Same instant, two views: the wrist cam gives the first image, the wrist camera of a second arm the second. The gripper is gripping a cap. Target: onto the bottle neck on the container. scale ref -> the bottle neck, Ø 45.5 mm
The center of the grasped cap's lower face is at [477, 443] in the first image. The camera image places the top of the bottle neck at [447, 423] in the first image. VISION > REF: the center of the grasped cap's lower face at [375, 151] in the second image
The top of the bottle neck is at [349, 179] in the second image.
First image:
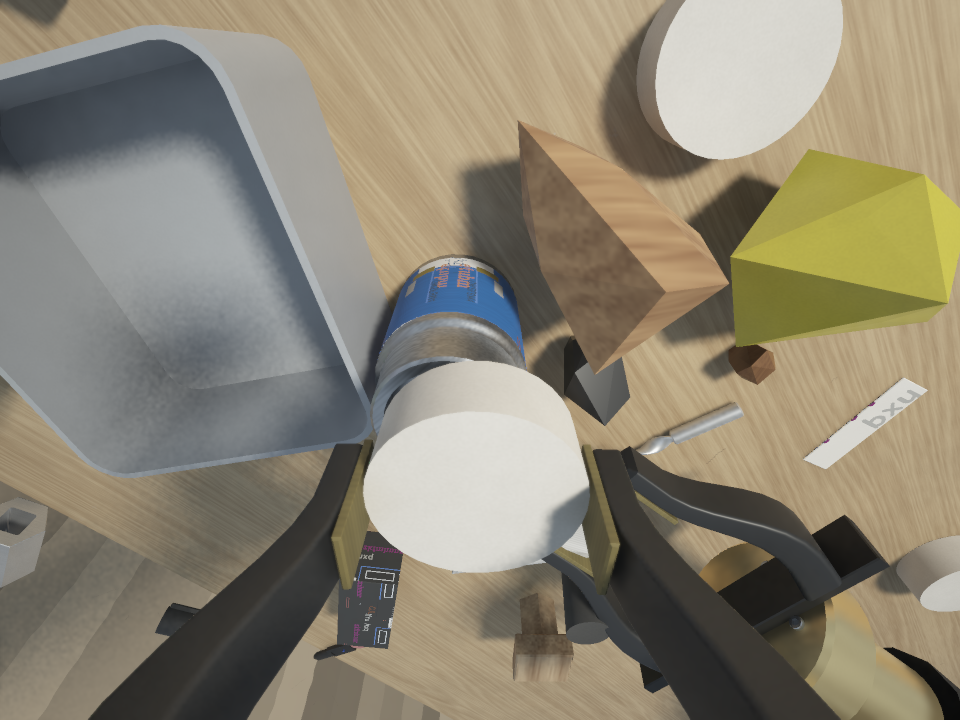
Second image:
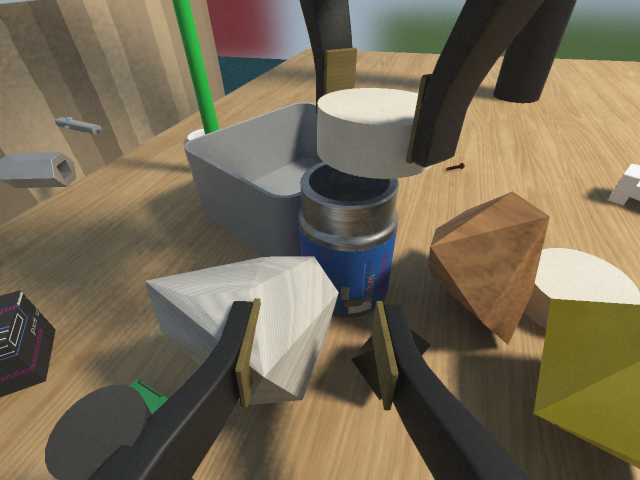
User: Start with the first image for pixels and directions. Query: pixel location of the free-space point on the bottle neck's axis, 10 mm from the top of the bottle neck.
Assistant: [445, 447]
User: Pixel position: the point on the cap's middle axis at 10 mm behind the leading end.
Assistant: [477, 470]
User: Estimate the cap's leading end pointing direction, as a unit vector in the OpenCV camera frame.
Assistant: [0.01, -0.51, 0.86]
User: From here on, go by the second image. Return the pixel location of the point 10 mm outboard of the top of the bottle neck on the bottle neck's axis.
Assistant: [349, 159]
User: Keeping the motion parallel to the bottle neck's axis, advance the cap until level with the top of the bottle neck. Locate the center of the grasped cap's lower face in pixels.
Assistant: [372, 182]
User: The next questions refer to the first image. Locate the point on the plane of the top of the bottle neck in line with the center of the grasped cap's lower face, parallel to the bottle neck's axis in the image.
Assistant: [478, 405]
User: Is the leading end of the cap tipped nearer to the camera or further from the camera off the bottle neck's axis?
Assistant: further
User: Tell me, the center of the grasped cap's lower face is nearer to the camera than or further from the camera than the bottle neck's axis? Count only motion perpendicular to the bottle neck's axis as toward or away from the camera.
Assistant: nearer
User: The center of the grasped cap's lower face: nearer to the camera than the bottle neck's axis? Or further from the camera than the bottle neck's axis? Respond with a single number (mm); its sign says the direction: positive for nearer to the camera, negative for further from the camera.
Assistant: 7.0
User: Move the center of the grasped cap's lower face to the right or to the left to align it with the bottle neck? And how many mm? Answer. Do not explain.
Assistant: left, 8.5 mm
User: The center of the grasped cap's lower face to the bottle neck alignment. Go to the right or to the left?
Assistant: left
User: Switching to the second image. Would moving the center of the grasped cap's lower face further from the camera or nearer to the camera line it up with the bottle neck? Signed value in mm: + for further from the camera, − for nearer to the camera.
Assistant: 2.2
